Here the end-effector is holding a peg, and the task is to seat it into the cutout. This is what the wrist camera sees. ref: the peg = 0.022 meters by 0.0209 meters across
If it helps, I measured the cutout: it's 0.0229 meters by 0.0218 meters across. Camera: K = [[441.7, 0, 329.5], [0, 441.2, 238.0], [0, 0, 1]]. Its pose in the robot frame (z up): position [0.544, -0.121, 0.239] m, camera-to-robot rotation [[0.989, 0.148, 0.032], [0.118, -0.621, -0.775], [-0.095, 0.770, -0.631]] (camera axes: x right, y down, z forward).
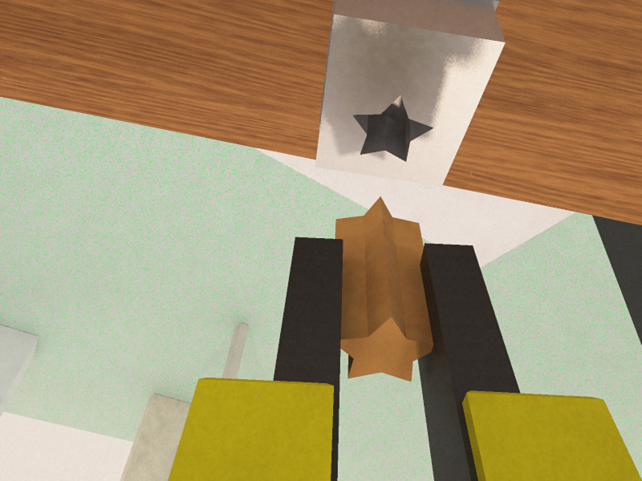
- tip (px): [376, 231]
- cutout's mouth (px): [390, 132]
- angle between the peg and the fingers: 0°
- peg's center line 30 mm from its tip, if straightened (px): [372, 332]
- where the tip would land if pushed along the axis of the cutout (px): [378, 166]
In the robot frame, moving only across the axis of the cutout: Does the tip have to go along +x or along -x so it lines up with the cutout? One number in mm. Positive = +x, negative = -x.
0.6
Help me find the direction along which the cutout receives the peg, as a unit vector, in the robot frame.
[0.00, 0.00, -1.00]
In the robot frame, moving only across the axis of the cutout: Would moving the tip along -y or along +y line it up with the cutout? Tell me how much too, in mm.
+y, 13.3 mm
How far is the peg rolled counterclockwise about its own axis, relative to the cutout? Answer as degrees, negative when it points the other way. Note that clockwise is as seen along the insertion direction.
6
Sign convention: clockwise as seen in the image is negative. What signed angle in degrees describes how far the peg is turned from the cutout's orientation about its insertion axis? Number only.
6
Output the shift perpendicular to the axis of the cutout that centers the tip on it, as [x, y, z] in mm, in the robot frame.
[0.6, 13.3, 0.0]
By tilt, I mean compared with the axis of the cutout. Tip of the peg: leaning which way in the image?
Left
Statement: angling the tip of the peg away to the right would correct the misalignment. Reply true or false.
true
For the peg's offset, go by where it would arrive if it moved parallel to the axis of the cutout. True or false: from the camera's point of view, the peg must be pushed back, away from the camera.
False
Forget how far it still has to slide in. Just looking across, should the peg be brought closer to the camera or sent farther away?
closer
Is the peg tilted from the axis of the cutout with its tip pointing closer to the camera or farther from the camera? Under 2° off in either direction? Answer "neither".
farther
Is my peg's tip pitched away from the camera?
Yes.
